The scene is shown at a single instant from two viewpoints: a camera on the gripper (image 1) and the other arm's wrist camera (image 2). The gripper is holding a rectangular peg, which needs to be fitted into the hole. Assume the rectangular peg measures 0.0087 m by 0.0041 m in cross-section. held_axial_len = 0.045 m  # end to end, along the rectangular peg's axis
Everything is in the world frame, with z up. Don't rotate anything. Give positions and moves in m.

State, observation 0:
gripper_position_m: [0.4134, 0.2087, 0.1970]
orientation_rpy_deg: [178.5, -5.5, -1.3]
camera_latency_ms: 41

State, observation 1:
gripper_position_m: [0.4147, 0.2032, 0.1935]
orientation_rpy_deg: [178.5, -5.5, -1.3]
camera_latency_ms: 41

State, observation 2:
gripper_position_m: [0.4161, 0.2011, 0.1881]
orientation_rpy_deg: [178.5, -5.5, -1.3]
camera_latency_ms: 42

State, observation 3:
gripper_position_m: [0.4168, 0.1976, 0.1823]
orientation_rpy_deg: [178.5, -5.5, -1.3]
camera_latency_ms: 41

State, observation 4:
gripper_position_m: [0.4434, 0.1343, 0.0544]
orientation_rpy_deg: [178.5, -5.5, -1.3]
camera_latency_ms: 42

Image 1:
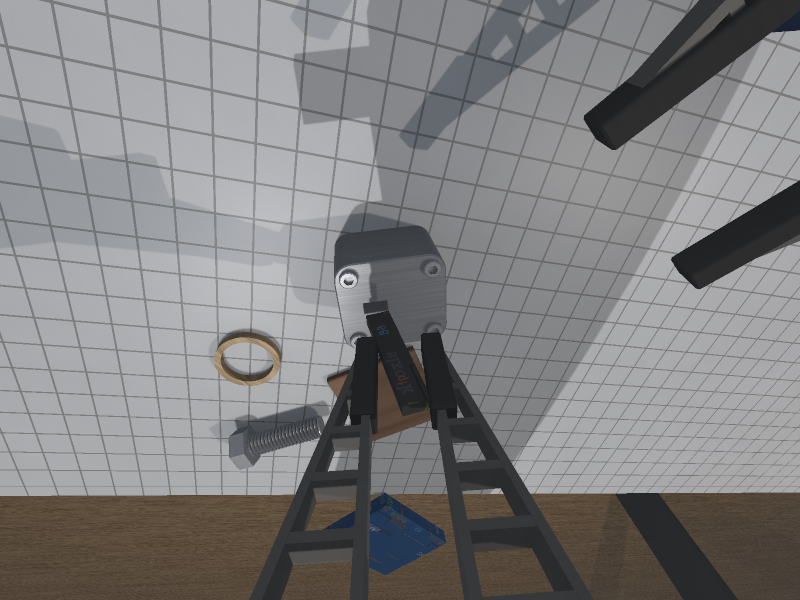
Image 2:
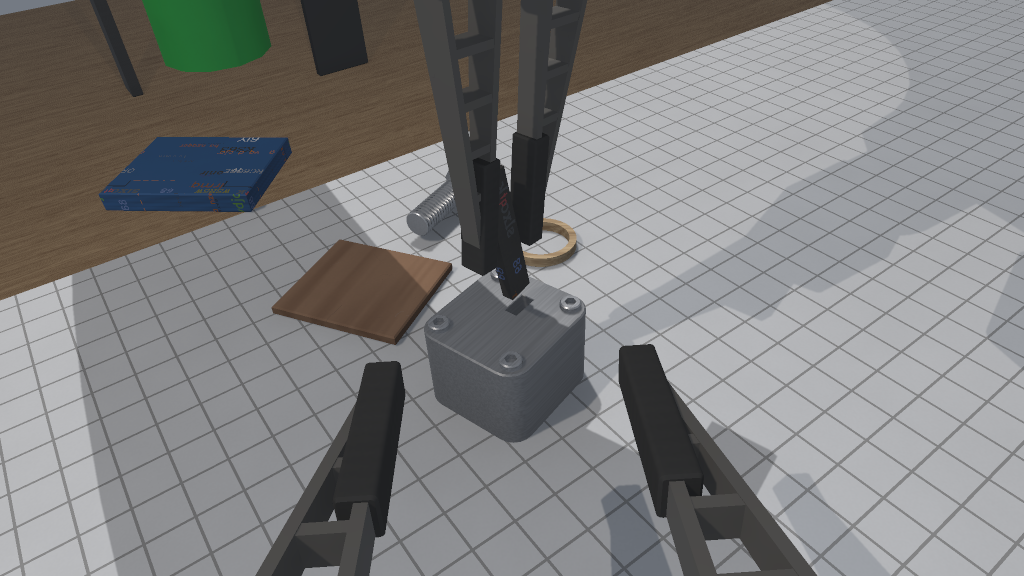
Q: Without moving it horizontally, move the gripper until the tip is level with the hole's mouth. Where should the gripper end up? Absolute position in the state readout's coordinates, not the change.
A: [0.4434, 0.1343, 0.0483]
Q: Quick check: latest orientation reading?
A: [178.5, -5.5, -1.3]
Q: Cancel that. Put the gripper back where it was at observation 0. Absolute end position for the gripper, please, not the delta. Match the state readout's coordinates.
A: [0.4134, 0.2087, 0.1970]
